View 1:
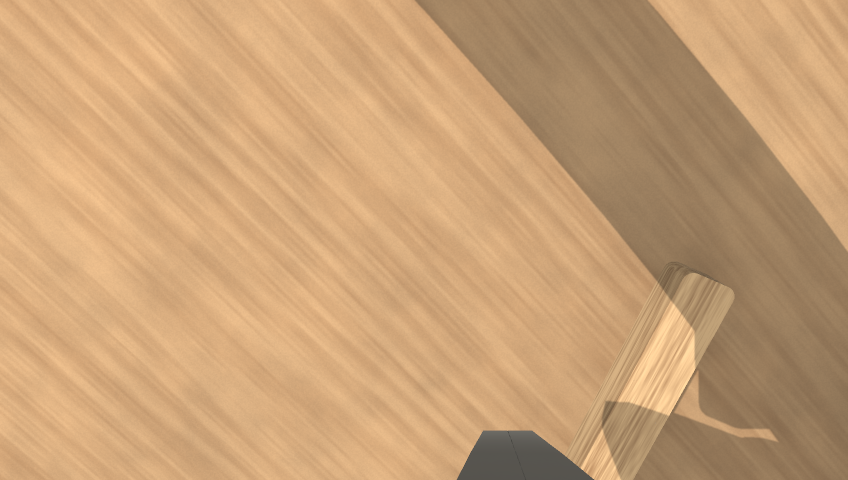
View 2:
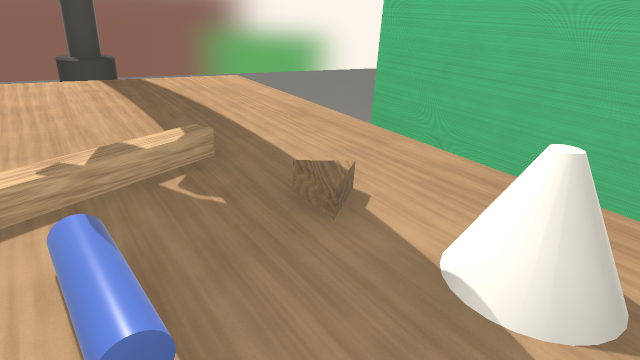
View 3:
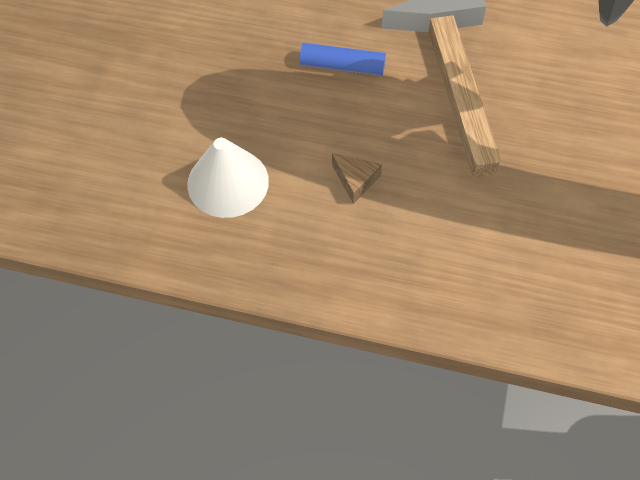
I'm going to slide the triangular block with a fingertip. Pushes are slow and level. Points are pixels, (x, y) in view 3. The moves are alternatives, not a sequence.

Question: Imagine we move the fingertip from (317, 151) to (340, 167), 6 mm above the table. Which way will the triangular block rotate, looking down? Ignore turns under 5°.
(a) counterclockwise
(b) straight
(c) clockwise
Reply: b

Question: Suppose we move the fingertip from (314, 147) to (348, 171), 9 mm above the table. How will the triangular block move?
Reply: It slides along with almost no turn.
